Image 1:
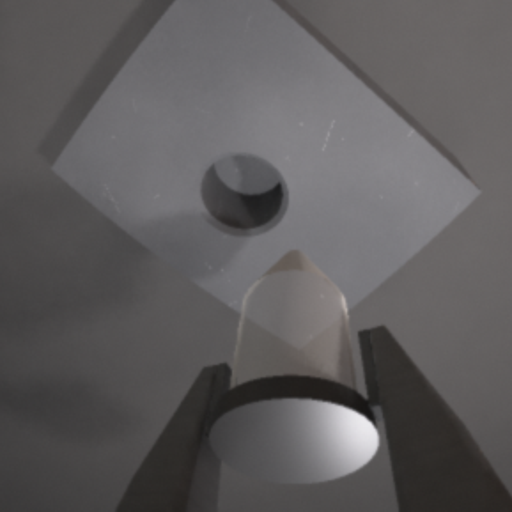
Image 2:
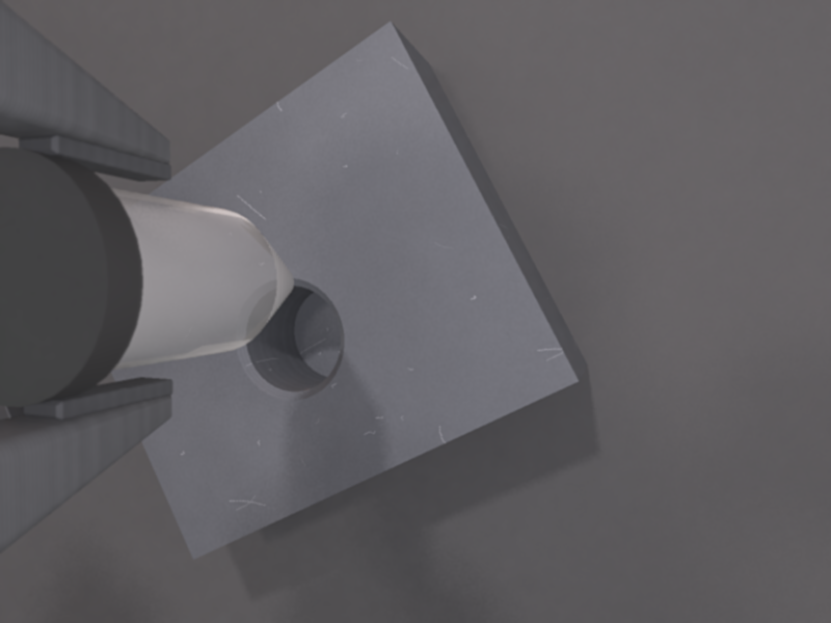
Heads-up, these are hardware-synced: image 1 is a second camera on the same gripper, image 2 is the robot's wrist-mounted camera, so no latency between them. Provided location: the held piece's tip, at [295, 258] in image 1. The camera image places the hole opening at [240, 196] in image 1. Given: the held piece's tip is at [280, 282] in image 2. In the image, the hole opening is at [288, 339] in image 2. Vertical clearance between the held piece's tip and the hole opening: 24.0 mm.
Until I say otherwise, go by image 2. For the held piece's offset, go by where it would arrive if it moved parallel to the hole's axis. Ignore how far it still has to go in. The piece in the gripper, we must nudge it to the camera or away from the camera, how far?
Away from the camera, 13.0 mm.
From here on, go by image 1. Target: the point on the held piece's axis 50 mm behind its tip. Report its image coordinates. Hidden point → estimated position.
[293, 405]
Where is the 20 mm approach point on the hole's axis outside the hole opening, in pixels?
[232, 230]
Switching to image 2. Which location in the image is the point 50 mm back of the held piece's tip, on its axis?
[76, 279]
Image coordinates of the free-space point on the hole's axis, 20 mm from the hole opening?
[240, 346]
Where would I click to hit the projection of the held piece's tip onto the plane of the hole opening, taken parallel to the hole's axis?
[332, 282]
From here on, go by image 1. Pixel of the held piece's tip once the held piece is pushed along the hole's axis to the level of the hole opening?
[295, 215]
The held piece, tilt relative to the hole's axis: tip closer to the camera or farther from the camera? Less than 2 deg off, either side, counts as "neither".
neither
